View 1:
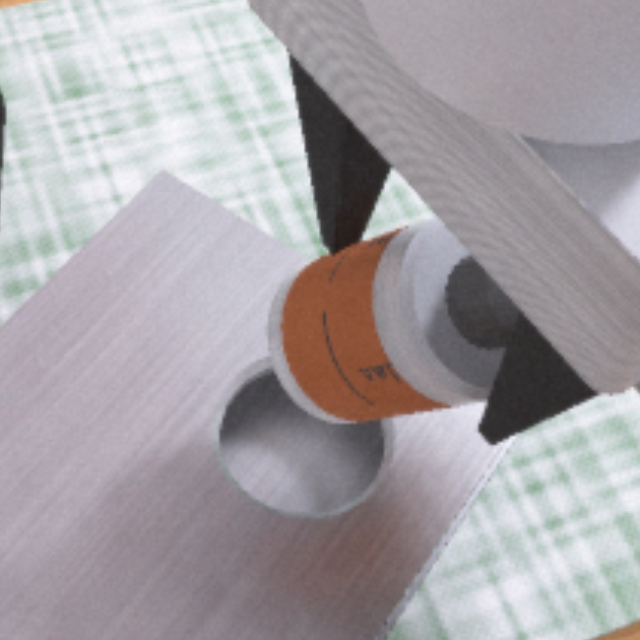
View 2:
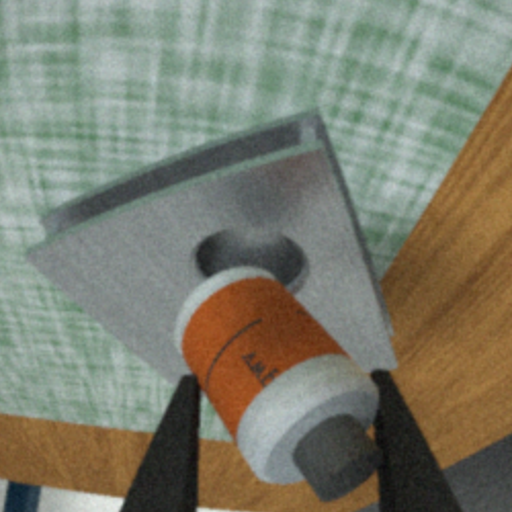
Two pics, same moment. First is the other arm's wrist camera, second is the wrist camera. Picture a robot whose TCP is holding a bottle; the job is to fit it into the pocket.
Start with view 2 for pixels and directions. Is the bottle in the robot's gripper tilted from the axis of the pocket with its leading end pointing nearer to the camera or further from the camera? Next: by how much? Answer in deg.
Further, 17°

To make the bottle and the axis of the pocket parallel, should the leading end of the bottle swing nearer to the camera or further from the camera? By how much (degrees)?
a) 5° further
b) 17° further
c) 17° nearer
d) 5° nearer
c

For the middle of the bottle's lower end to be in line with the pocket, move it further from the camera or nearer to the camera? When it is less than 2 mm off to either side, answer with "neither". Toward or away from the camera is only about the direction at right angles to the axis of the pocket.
Further

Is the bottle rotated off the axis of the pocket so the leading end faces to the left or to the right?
Left
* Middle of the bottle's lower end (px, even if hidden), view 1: (334,340)
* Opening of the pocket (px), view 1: (303,431)
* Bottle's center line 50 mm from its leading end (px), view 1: (475,303)
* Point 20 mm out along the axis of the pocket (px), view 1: (311,387)
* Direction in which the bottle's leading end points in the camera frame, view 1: [-0.52, 0.27, 0.81]
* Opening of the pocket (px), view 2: (249,270)
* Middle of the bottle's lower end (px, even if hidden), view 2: (227,315)
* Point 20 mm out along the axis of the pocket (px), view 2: (245,315)
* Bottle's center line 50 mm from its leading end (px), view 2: (318,432)
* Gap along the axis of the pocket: 26.0 mm
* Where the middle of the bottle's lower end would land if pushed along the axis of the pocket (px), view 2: (234,253)
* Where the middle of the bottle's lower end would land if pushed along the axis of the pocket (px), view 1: (322,398)

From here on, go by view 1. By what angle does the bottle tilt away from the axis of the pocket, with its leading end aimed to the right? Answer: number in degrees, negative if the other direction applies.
-30

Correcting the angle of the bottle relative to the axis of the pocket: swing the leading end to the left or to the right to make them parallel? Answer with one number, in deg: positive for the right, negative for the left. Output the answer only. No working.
30

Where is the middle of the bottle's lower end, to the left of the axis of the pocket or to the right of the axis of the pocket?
Right

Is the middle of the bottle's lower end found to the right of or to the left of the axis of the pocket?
Right

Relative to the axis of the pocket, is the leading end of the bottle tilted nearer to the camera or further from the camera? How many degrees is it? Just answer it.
Further, 16°

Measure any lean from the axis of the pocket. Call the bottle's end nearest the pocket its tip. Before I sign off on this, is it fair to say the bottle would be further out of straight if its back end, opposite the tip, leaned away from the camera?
No
